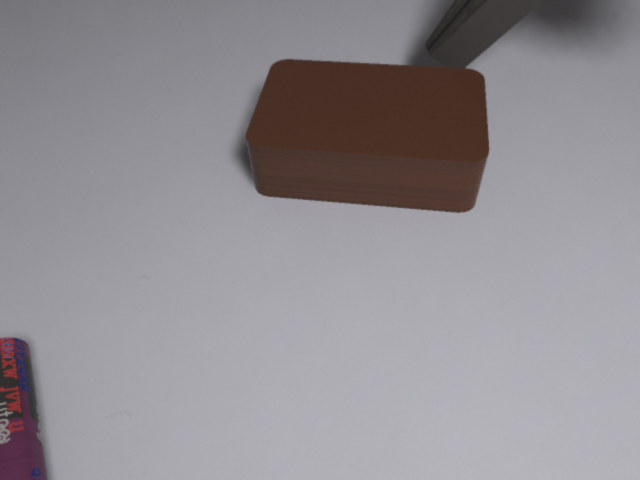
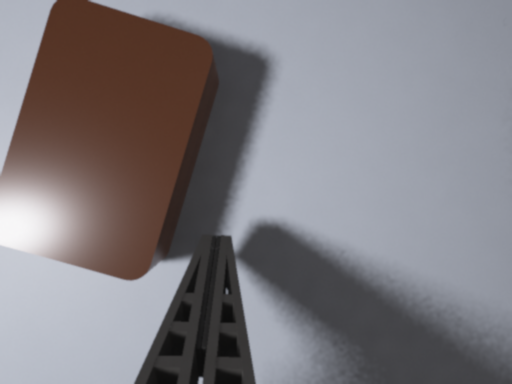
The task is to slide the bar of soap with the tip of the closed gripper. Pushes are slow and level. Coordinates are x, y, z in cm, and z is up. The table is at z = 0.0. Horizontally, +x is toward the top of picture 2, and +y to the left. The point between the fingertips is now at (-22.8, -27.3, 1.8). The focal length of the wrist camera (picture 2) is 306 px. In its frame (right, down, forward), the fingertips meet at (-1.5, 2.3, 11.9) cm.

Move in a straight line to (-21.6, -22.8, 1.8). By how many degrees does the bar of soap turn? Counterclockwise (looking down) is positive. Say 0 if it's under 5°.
-27

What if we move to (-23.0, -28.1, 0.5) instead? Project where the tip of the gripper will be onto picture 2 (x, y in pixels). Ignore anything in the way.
(237, 251)

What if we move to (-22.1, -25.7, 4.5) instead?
(154, 249)
